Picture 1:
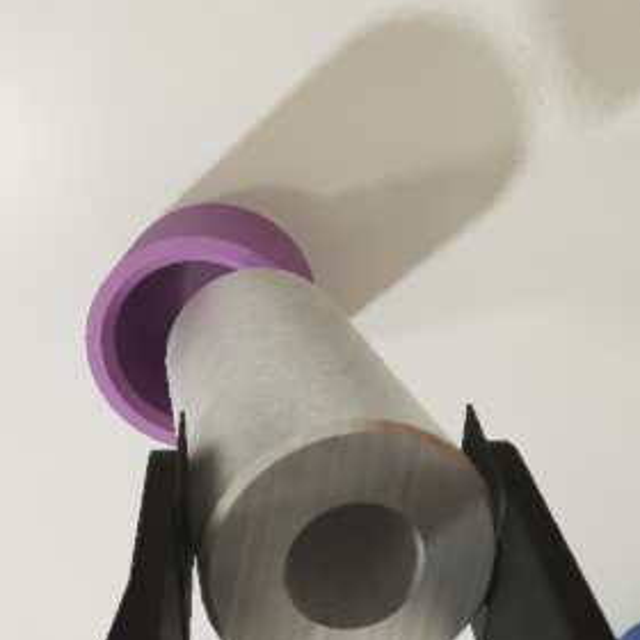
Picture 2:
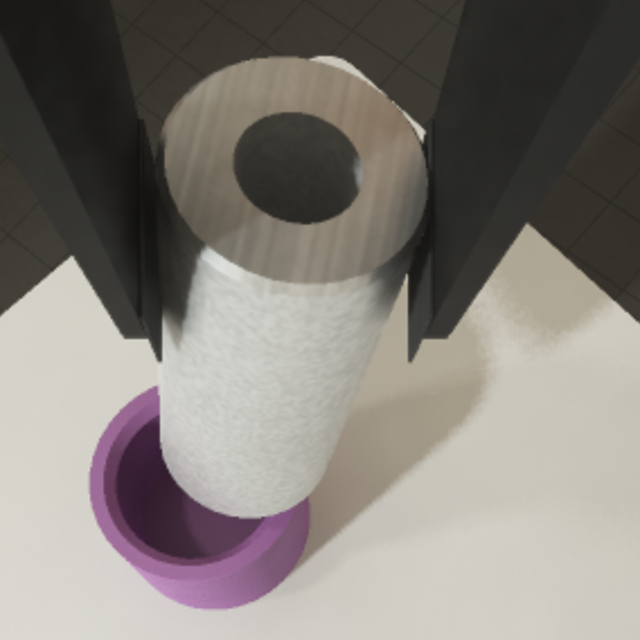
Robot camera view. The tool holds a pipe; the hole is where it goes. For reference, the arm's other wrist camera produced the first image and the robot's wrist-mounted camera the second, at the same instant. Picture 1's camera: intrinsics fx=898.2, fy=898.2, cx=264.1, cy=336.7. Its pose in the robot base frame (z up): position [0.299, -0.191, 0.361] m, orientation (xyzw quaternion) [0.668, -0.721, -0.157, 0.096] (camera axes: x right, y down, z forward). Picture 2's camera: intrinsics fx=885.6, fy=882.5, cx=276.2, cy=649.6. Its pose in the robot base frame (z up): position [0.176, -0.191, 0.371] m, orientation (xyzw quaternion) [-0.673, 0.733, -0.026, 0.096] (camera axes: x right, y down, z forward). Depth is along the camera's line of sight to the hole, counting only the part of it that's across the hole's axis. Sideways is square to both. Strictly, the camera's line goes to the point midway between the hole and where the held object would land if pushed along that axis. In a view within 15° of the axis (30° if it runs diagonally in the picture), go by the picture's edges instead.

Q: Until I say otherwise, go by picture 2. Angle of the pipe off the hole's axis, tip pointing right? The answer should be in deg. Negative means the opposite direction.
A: -13

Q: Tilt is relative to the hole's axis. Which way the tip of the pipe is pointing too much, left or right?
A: It points too much to the left.

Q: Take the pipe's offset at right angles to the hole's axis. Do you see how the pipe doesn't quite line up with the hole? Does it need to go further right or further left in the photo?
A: It needs to go further left.

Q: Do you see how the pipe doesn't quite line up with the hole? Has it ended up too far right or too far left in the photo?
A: It's ended up too far right.

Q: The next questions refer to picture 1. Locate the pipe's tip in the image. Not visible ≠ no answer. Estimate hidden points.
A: [258, 357]

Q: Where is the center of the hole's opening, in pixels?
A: [198, 348]

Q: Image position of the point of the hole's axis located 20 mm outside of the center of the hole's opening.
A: [181, 394]

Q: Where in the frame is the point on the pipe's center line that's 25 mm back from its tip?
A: [284, 413]

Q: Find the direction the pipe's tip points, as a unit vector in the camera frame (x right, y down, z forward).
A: [-0.15, -0.30, 0.94]

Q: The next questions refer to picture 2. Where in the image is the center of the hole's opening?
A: [193, 476]

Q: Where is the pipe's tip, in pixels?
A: [246, 437]

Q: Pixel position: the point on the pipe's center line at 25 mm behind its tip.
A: [260, 364]

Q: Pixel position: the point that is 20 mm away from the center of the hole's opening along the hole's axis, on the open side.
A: [170, 434]

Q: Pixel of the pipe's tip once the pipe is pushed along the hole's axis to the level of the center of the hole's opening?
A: [254, 460]

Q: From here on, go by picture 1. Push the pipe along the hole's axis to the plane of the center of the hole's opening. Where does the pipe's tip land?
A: [263, 334]

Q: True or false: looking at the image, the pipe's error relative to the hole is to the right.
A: True

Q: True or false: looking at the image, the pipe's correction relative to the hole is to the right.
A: False

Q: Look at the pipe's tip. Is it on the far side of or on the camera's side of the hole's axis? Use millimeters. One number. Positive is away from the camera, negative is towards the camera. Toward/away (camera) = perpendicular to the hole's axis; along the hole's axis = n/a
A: -6
